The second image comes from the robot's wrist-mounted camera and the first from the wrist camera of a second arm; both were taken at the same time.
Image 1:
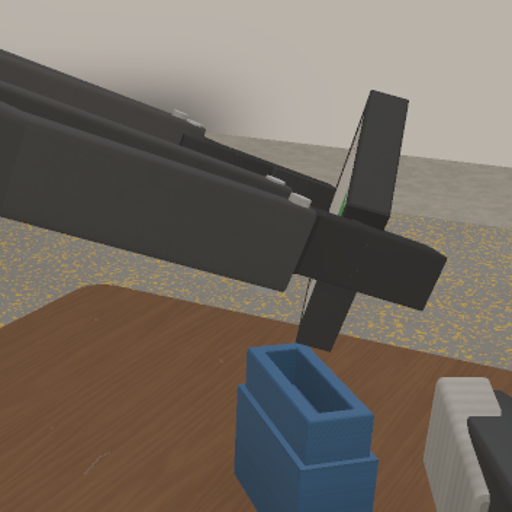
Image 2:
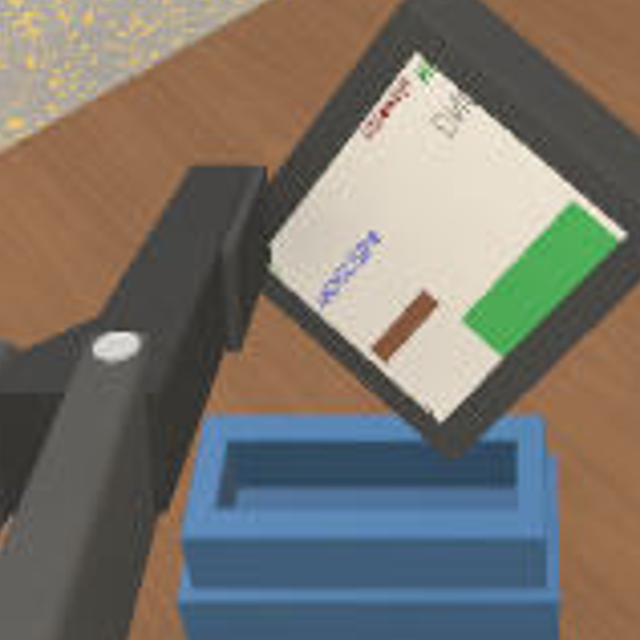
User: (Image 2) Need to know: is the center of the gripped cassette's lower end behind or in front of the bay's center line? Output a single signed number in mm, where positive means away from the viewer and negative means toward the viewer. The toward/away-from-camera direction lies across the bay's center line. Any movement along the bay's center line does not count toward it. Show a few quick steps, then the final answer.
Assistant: Image 2: bottom at (350, 336), bay at (369, 472)
Image 1: bottom at (324, 291), bay at (306, 378)
Let g be the gap along the axis, d the offset away from image 2's camera, and s the offset to the right in image 2
s ≈ -0.6 mm
In image 2 it looks 17.9 mm out along the axis: 0.53 g + 0.85 d = 17.9
In image 1 it looks 25.6 mm out along the axis: 0.91 g + 0.24 d - 0.35 s = 25.6
Solving: g = 26.7 mm, d = 4.4 mm
Answer: 4.4

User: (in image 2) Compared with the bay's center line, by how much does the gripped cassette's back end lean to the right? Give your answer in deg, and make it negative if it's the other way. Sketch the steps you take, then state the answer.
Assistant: Bottom at (350, 336)
50 mm back along its center line: (535, 123)
If it were straight, that would be at (321, 73)
The difference has a component of 207.6 px to the right
At about 8.25 px/mm, that's 207.6 / 8.25 = 25.2 mm
Its back end leans asin(25.2 / 50) = 30° that way, so its bottom points to the left
Answer: 30

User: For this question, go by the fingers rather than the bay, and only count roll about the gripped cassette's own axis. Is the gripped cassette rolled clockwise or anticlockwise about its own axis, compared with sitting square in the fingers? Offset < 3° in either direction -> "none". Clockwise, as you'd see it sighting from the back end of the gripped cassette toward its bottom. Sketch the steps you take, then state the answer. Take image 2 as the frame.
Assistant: Across its bottom, its midline runs from (238, 236) to (464, 438)
Square in the fingers, that would run from (211, 287) to (479, 381)
So it's rolled about 27° clockwise
Answer: clockwise

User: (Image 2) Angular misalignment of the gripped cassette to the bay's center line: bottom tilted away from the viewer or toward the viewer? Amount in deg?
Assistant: 8° away

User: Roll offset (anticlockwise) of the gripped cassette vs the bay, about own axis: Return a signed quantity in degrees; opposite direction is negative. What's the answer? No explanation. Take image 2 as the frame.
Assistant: -27
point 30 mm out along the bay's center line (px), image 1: (313, 284)
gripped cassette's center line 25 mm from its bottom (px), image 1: (347, 233)
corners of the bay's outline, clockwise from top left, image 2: (228, 439), (516, 439), (516, 507), (215, 507)
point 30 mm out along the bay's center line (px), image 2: (355, 346)
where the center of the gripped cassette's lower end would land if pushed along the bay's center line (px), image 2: (362, 448)
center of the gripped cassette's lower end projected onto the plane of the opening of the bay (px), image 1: (317, 375)

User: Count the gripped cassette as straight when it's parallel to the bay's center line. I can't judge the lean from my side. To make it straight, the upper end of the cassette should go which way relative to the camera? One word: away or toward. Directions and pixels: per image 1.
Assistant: away

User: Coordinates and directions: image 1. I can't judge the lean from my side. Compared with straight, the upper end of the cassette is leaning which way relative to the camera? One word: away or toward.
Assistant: toward

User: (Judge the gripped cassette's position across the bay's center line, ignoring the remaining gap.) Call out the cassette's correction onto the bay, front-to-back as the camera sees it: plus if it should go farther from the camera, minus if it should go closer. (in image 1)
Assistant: -2.9 mm

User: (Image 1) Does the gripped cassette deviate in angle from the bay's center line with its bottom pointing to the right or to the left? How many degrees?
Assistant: 11° left
